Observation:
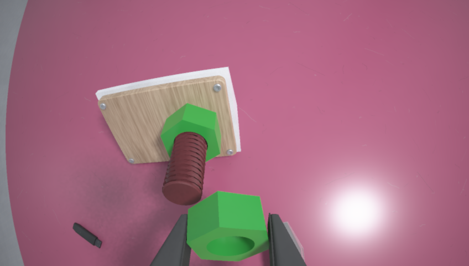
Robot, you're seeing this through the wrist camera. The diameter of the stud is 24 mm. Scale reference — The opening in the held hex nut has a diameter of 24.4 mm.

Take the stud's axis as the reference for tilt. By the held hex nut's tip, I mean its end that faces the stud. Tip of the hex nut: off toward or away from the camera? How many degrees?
Away, 2°
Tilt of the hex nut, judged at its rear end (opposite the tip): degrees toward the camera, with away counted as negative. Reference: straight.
2°
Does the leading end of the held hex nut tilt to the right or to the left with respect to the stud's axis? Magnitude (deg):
4° left
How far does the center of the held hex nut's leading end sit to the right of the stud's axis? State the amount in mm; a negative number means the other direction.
26.9
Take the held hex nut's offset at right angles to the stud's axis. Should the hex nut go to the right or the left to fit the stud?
It should go to the left.
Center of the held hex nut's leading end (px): [227, 213]
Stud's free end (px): [181, 195]
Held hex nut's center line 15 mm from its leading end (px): [229, 237]
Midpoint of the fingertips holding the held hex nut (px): [229, 220]
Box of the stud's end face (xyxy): [163, 183, 200, 205]
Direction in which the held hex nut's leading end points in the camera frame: [-0.08, -0.61, 0.79]
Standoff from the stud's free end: 9.6 mm
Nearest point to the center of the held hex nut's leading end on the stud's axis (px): [179, 209]
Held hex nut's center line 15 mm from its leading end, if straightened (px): [227, 238]
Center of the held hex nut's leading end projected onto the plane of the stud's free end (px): [228, 199]
